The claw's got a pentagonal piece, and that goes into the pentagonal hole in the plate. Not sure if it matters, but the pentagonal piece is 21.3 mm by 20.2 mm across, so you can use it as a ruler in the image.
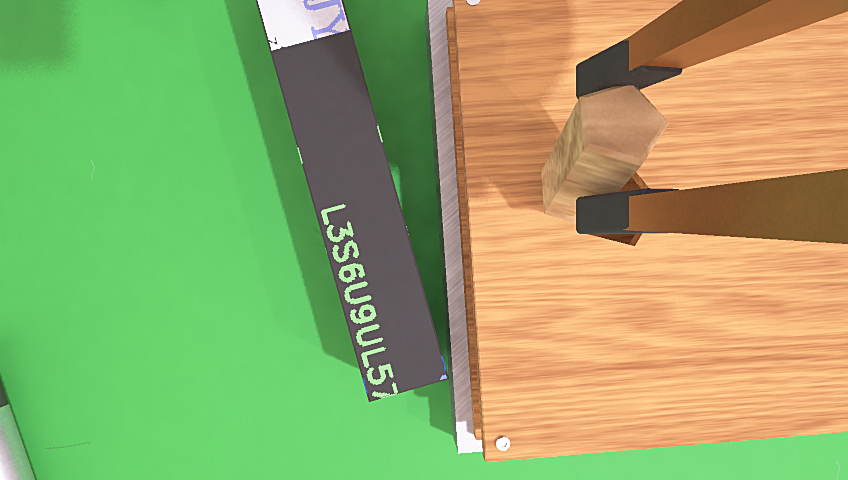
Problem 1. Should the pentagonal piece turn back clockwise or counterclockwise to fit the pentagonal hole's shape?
counterclockwise

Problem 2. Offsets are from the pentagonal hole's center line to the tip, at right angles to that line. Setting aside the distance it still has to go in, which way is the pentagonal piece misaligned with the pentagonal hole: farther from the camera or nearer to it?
Nearer

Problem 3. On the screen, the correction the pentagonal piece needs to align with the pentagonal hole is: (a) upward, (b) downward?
(b) downward

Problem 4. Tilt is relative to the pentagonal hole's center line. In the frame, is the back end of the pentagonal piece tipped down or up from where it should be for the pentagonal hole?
up
